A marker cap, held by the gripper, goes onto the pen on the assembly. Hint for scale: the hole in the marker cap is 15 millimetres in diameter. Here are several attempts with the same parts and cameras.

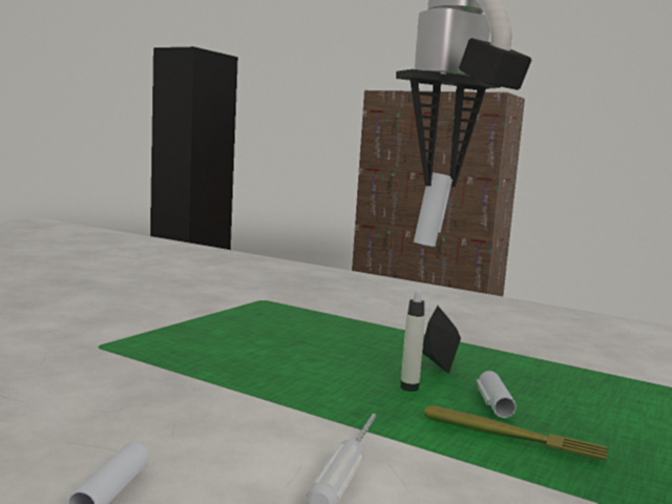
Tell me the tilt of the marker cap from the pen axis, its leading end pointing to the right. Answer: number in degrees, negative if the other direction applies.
-7.5

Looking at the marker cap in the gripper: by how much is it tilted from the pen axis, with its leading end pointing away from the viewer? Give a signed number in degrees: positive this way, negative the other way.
-6.1
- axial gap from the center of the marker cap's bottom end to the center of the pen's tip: 39.4 mm

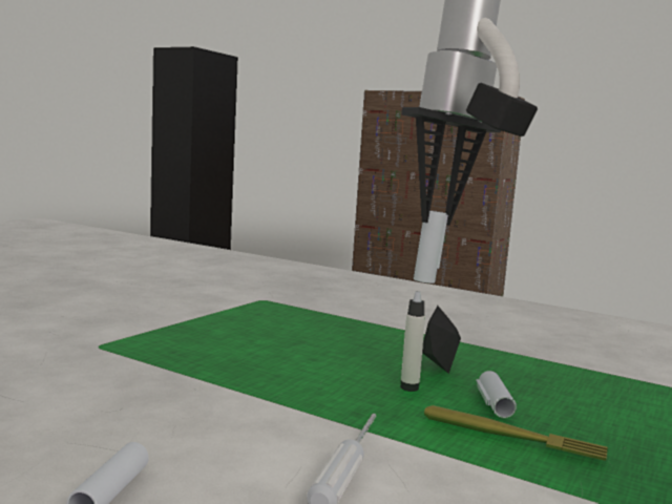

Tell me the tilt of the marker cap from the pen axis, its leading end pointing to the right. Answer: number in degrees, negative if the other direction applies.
-4.2

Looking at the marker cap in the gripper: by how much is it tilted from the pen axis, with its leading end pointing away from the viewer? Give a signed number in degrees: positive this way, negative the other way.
-3.5
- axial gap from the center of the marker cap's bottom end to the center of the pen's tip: 8.9 mm

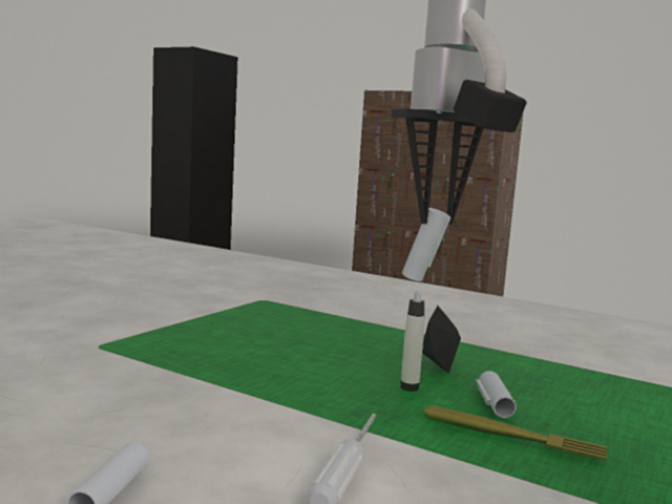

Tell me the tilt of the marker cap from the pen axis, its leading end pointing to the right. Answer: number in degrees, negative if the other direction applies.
-16.7

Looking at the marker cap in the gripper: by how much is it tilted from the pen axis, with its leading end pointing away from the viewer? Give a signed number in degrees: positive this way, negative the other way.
6.6
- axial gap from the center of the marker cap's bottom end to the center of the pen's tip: 12.4 mm
